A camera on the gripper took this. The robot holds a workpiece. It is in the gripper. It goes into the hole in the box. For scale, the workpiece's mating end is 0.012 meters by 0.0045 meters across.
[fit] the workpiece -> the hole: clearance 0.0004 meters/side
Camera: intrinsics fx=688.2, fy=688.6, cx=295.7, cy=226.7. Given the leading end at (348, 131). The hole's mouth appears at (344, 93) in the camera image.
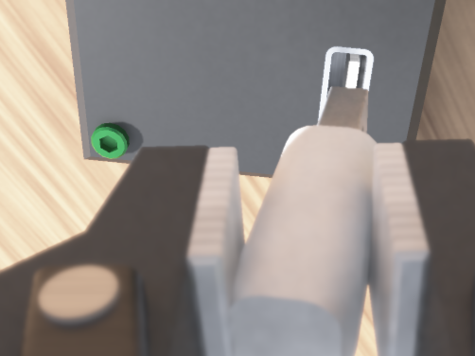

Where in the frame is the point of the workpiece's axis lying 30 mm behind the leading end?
(302, 298)
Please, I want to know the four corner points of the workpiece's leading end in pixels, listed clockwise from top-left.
(330, 85), (368, 87), (365, 174), (330, 171)
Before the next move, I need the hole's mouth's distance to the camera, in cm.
10.4 cm
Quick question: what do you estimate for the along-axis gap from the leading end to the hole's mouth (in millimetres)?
19 mm
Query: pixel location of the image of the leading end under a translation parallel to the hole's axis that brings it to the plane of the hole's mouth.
(347, 67)
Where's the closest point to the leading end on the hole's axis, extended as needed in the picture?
(345, 161)
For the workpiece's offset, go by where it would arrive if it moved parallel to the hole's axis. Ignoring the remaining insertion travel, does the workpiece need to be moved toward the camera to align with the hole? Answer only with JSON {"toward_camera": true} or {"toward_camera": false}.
{"toward_camera": false}
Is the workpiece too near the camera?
Yes
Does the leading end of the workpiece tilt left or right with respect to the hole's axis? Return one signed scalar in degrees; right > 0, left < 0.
8
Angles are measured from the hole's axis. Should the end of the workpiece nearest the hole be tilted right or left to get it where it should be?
left
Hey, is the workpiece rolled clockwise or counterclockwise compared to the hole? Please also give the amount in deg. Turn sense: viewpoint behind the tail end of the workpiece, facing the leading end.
counterclockwise, 6 degrees
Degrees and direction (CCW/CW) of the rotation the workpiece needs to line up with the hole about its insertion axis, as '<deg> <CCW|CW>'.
6 CW
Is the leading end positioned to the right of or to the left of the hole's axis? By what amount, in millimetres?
0 mm
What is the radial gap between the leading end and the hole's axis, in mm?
4 mm
